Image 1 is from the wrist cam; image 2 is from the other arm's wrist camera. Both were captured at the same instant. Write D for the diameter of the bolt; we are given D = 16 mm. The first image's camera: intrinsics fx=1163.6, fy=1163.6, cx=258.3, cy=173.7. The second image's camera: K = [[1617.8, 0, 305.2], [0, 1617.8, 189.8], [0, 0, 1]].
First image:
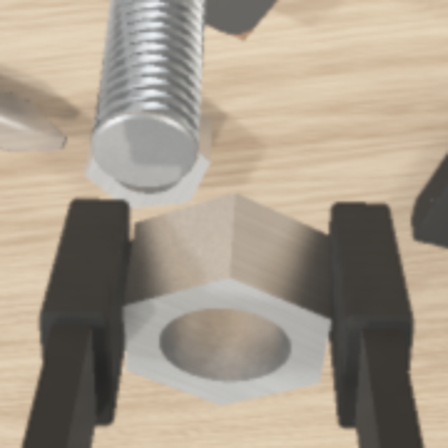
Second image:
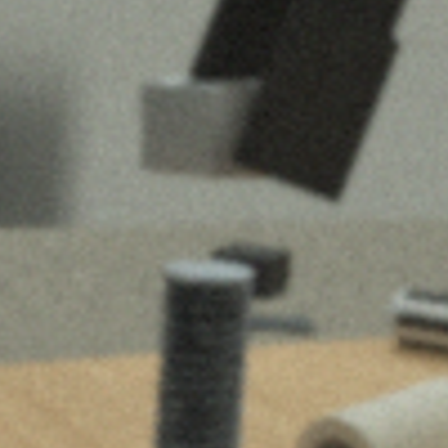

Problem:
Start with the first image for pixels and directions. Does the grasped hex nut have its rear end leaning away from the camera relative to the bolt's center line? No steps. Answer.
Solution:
Yes
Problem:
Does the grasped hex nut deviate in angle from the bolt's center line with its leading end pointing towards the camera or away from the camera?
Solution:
Towards
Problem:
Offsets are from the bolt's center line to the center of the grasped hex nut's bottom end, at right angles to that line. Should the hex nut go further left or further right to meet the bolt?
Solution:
left
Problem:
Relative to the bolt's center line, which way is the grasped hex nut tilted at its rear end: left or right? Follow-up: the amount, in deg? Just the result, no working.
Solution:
Left, 2 degrees
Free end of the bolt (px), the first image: (144, 153)
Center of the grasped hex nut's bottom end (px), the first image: (231, 261)
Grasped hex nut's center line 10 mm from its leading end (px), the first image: (226, 322)
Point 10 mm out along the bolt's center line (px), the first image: (139, 205)
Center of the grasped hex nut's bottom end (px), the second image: (231, 170)
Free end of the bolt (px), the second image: (208, 269)
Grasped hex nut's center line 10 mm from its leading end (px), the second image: (233, 106)
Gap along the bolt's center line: 18.6 mm
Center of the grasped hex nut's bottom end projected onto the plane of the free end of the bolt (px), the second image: (224, 285)
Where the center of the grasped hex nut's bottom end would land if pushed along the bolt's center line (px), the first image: (232, 161)
